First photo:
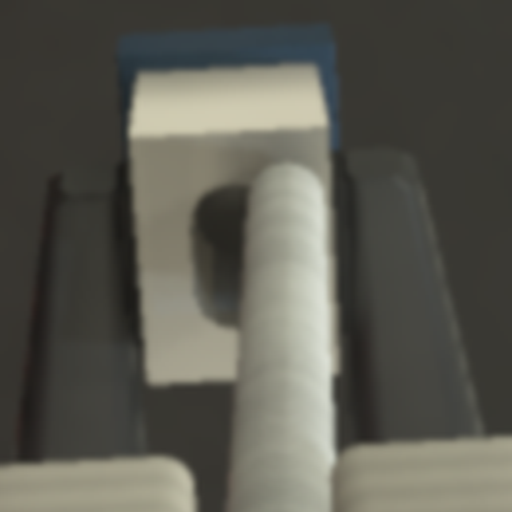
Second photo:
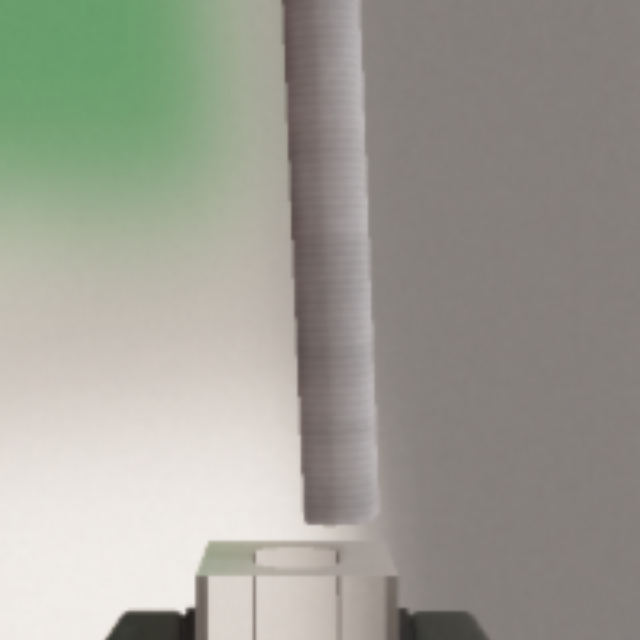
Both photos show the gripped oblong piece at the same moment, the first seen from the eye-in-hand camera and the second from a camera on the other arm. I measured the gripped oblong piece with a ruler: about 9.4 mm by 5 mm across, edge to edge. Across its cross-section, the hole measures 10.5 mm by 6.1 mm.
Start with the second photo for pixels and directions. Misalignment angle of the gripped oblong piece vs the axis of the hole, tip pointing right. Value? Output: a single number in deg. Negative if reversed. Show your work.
Tip at [341, 516]
30 mm back along its center line: [325, 96]
If it were straight, that would be at [341, 96]
The difference has a component of 16.1 px left
At about 14.13 px/mm, that's 16.1 / 14.13 = 1.1 mm
Its tail end leans asin(1.1 / 30) = 2° that way, so its tip points right
Answer: 2

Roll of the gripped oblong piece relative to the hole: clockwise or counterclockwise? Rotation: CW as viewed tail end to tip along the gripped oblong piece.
Clockwise

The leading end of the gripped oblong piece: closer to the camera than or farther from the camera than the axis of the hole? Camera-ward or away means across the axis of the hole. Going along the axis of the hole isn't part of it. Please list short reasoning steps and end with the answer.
The second photo: tip at [341, 516], hole at [296, 557]
The first photo: tip at [283, 231], hole at [236, 257]
Let g be the gap along the axis, d the offset away from the second photo's camera, and s the offset to the right in the second photo
s ≈ 3.2 mm
In the second photo it looks 2.9 mm out along the axis: 0.99 g + 0.14 d = 2.9
In the first photo it looks -1.6 mm out along the axis: 0.3 g - 0.95 d - 0.01 s = -1.6
Solving: g = 2.6 mm, d = 2.5 mm
Answer: Farther

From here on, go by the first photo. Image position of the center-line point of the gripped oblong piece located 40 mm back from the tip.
[279, 481]

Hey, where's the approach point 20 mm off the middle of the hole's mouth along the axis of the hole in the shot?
[240, 359]

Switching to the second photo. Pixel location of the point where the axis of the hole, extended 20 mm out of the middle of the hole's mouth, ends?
[295, 273]

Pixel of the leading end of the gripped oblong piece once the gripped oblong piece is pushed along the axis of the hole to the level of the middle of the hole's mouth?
[341, 552]

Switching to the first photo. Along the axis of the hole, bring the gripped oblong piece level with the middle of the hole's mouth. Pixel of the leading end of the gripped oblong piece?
[282, 220]

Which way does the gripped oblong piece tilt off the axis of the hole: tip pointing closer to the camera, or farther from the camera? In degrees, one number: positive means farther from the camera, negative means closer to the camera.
-1
